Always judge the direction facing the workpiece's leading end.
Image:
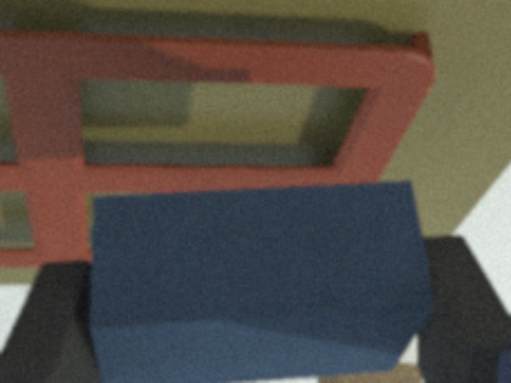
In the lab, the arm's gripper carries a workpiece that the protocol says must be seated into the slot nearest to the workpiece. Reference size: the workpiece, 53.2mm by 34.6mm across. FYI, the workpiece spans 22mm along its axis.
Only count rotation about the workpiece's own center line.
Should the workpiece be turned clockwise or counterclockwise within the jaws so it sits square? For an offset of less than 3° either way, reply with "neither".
Clockwise
